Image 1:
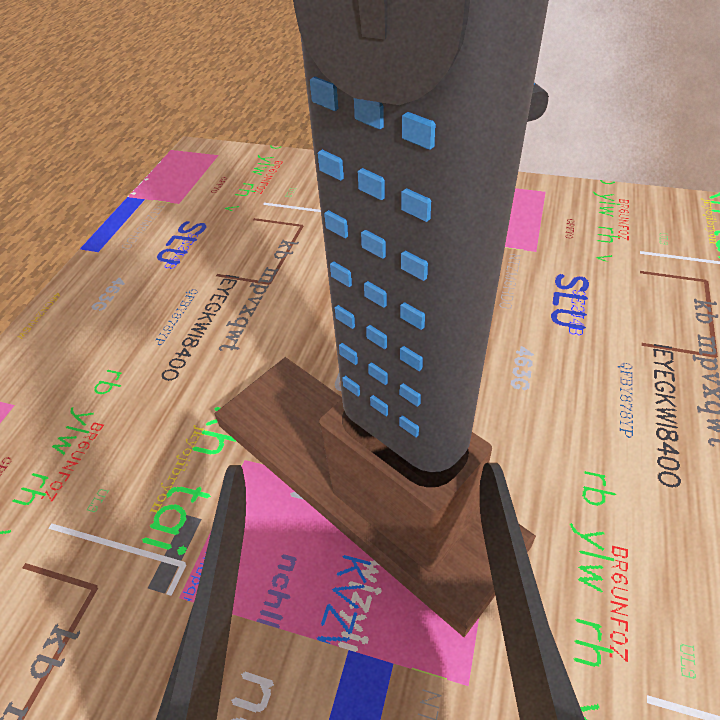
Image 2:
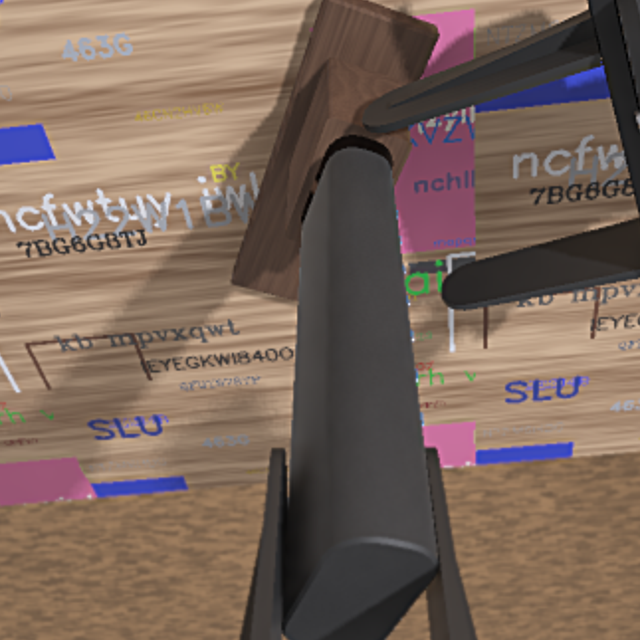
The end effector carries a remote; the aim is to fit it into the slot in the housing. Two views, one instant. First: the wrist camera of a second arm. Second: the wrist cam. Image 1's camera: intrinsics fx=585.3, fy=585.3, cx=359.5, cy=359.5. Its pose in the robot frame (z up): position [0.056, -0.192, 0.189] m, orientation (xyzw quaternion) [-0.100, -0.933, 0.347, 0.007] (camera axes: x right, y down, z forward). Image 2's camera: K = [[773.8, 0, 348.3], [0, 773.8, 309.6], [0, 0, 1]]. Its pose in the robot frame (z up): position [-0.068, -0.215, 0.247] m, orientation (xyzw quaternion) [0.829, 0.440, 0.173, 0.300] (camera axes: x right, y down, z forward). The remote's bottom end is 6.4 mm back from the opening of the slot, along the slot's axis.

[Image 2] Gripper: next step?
It's lined up and straight, so push it straight in.

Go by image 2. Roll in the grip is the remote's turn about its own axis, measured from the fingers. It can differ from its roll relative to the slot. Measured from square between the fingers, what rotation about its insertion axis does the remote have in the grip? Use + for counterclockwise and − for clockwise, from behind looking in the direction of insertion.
-19.5°

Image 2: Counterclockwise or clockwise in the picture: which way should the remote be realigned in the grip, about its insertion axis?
counterclockwise

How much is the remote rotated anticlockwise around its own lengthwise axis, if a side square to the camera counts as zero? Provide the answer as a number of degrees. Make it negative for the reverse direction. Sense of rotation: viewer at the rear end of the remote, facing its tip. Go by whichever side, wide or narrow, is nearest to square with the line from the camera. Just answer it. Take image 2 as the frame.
-21.0
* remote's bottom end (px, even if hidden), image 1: (404, 420)
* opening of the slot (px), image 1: (403, 433)
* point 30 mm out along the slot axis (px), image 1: (403, 364)
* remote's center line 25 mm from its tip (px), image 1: (406, 359)
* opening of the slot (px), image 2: (346, 192)
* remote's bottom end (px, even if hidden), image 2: (345, 203)
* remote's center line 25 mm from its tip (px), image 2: (347, 254)
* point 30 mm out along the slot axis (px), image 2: (348, 253)
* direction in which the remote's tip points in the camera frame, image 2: [-0.02, -0.64, 0.77]
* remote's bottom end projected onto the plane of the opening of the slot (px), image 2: (345, 191)
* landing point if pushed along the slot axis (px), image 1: (404, 433)

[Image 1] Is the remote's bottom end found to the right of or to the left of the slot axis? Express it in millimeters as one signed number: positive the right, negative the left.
0
